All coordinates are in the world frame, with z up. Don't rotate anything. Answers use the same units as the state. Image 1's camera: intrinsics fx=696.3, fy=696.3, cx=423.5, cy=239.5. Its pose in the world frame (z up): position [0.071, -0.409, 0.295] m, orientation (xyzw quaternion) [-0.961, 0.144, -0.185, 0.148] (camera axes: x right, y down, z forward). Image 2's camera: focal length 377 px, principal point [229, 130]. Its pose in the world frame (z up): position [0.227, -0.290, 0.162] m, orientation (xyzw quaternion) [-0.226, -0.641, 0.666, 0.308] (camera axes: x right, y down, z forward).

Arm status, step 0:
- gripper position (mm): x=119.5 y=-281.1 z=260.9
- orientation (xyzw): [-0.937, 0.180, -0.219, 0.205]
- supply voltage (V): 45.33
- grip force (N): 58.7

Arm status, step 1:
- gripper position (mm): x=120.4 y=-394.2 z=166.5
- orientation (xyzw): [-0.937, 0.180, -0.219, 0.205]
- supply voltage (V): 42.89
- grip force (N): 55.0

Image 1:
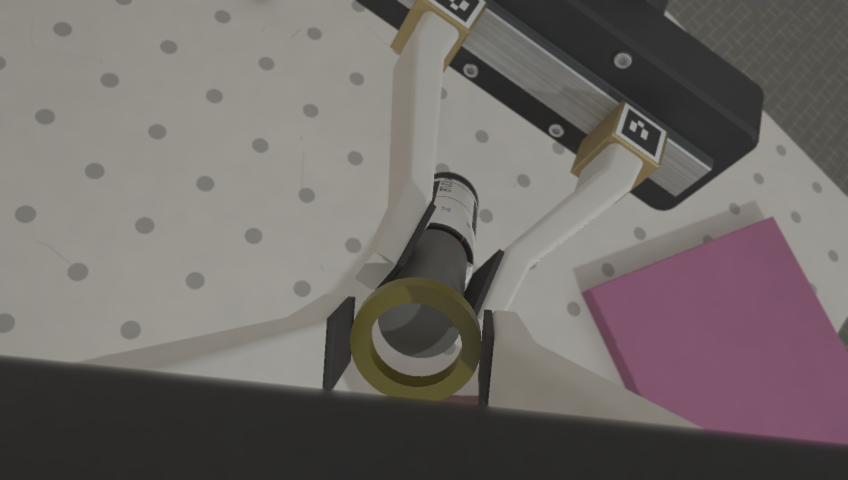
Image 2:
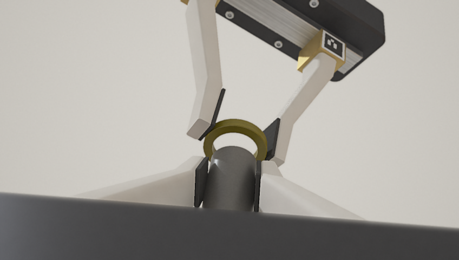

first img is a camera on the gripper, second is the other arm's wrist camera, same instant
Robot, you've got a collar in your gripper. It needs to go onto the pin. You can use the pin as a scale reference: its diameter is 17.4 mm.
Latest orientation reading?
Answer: [-0.937, 0.180, -0.219, 0.205]

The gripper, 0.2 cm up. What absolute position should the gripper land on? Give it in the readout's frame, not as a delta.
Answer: x=120.4 y=-394.2 z=168.5

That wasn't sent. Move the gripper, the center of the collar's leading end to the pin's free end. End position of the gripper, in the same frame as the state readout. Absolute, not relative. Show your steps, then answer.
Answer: Now at x=120.4 y=-394.2 z=166.5
Move by x=3.4 y=3.4 z=-4.8
x: 120.4 + 3.4 = 123.8
y: -394.2 + 3.4 = -390.8
z: 166.5 - 4.8 = 161.7
Answer: x=123.8 y=-390.8 z=161.7

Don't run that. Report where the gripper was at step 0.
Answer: x=119.5 y=-281.1 z=260.9
